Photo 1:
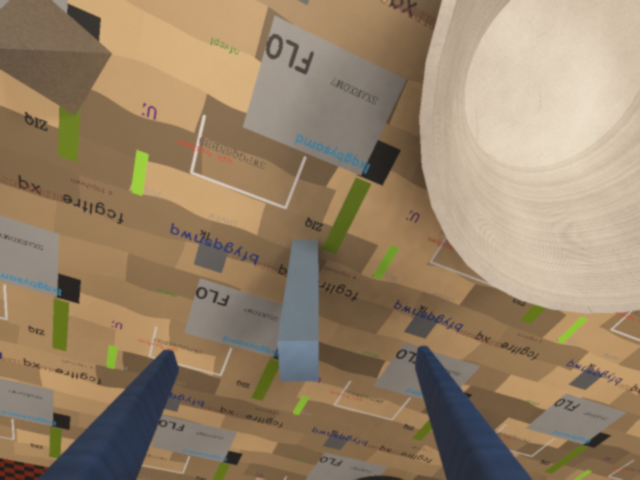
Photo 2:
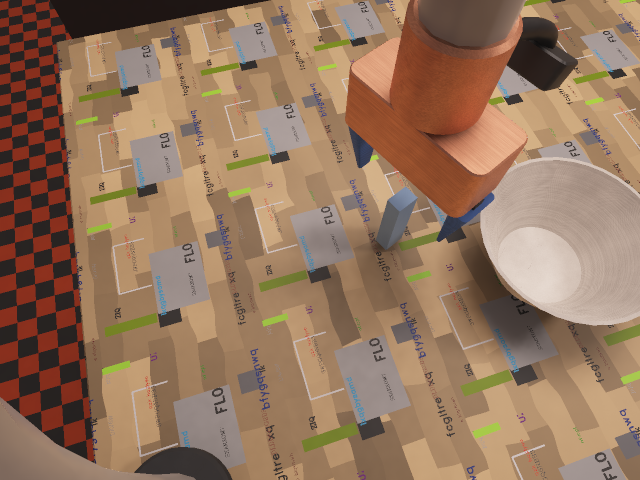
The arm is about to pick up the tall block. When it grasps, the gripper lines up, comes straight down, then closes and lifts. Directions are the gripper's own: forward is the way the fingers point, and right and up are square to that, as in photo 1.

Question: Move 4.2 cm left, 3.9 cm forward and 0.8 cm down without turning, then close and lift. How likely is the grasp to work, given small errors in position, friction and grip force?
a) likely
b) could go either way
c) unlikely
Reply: c

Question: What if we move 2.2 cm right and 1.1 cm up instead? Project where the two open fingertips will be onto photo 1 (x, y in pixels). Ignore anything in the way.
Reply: (227, 337) and (477, 334)

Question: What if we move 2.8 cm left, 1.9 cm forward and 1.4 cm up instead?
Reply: (121, 302) and (343, 299)

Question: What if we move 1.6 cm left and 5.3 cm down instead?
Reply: (167, 439) and (367, 436)

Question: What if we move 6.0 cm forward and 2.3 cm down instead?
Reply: (224, 306) and (383, 304)

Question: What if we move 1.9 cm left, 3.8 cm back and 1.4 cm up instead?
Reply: (37, 439) and (391, 434)
